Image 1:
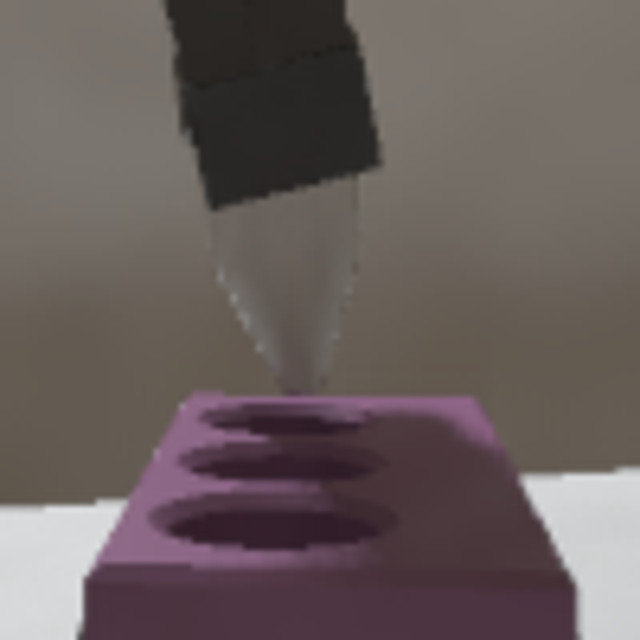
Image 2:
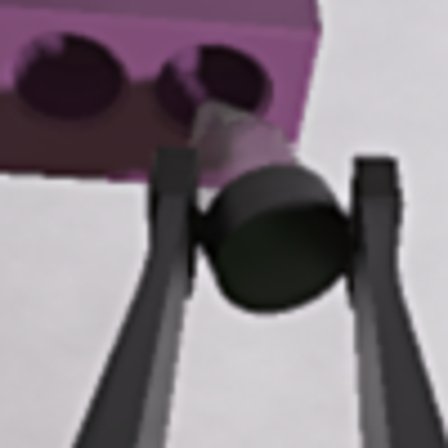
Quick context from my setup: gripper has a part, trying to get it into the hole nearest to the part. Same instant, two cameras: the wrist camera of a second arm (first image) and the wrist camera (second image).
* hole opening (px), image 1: [289, 418]
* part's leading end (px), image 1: [303, 392]
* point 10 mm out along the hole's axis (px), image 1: [290, 353]
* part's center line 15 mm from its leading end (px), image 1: [292, 296]
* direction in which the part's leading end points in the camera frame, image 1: [0.12, 0.99, 0.05]
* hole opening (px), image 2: [209, 94]
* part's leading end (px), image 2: [210, 112]
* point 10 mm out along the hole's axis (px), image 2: [210, 122]
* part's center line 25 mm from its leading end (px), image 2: [242, 175]
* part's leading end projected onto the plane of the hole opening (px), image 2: [209, 101]
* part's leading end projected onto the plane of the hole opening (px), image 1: [302, 417]
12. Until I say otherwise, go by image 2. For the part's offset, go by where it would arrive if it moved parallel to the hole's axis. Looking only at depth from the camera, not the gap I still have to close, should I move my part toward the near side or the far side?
Toward the near side.
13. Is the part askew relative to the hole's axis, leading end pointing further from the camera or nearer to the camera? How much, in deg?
6 deg further
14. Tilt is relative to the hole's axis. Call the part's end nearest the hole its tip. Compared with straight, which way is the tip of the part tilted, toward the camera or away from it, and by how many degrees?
Away from the camera, 6°
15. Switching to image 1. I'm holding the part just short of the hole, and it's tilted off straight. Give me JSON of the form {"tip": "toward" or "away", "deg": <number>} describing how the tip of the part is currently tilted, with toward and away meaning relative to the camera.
{"tip": "toward", "deg": 15}
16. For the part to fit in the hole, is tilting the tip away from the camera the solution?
Yes
